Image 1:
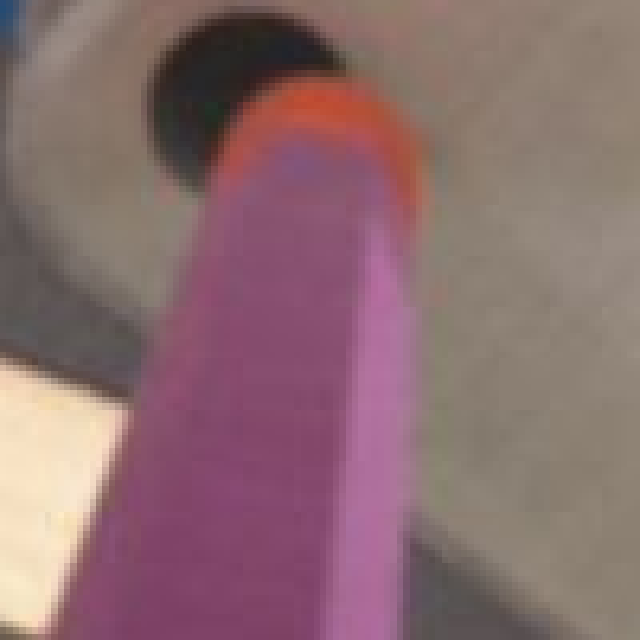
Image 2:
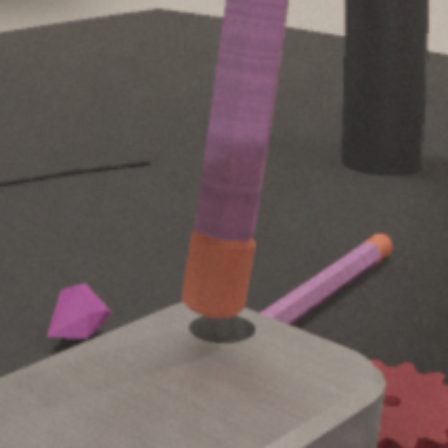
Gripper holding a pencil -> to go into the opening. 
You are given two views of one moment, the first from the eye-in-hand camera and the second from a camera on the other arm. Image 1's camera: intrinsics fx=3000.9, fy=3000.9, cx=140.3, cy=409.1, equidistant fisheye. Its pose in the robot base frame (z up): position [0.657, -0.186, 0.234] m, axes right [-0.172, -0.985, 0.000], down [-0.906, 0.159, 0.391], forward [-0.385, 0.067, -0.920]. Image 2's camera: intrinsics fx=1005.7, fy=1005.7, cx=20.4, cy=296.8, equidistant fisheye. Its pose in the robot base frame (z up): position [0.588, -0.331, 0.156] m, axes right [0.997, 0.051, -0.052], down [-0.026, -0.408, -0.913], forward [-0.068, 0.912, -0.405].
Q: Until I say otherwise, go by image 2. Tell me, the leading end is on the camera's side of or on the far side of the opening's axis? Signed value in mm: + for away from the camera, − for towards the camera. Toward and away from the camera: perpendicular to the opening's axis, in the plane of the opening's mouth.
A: -3.3
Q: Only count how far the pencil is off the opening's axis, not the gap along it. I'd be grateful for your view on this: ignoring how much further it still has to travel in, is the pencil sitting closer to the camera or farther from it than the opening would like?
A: closer
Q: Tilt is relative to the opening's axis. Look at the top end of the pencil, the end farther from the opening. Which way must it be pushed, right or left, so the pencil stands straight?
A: Left
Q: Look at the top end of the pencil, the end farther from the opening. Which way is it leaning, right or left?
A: Right
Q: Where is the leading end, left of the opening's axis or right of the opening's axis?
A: Left
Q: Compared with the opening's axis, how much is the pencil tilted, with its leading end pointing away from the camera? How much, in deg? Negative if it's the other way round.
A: -5
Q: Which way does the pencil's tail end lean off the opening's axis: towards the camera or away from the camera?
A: Away
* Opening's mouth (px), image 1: (250, 110)
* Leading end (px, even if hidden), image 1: (319, 169)
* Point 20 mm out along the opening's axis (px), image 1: (265, 239)
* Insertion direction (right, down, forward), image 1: [0.00, -0.39, 0.92]
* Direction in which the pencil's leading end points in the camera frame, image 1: [0.10, -0.27, 0.96]
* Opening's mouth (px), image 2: (222, 328)
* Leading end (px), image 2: (211, 308)
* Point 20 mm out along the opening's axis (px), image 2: (225, 211)
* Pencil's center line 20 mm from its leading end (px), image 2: (231, 186)
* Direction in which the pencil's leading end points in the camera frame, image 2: [-0.09, 0.93, 0.34]
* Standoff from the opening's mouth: 4.9 mm
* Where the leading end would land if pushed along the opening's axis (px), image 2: (211, 336)
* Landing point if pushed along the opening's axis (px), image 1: (314, 140)
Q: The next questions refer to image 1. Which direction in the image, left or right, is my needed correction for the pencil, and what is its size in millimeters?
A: Left, 3.1 mm
